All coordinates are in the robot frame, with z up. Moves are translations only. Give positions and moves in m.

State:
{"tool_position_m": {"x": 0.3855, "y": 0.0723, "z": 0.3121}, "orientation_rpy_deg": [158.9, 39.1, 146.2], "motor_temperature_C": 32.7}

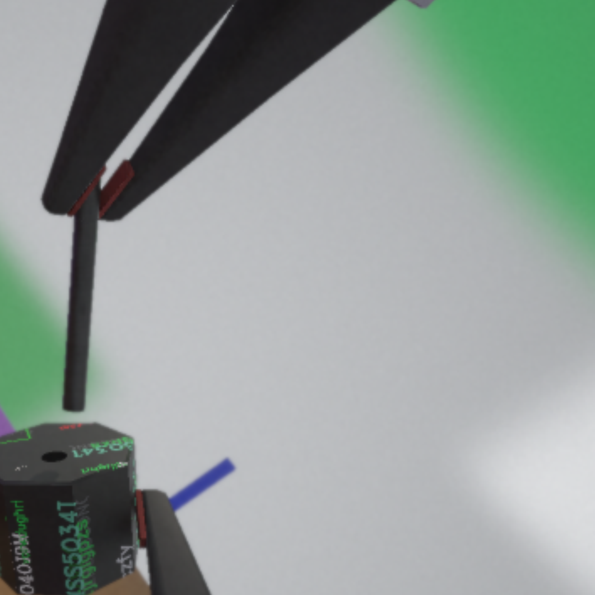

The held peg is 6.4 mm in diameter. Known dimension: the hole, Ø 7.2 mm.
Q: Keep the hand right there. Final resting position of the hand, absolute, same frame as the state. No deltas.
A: {"x": 0.3855, "y": 0.0723, "z": 0.3121}
